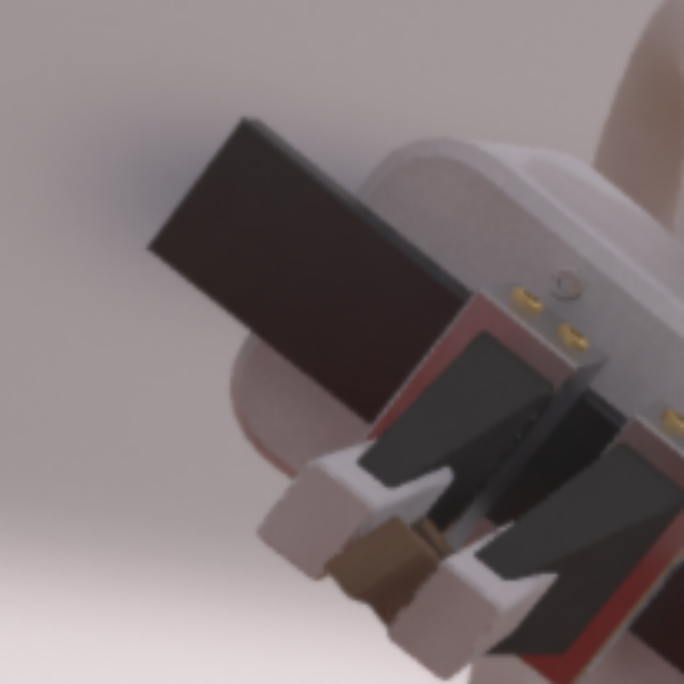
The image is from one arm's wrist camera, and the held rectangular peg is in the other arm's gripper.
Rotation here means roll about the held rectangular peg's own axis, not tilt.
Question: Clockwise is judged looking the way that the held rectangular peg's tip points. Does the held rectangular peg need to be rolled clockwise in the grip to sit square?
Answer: yes
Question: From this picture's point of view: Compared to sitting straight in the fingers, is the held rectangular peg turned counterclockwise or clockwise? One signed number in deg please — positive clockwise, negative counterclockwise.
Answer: 14
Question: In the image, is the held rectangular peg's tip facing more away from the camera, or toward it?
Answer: toward
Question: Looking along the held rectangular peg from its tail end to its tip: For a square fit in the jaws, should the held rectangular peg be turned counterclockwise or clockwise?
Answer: clockwise
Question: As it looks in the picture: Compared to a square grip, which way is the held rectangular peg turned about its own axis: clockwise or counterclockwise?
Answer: clockwise
